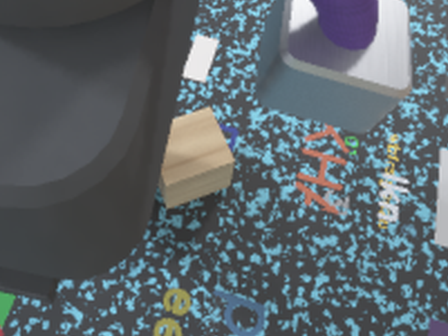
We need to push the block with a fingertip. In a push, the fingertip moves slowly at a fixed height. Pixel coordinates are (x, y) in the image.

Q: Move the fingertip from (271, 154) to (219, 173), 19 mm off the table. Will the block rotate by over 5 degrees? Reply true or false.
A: true
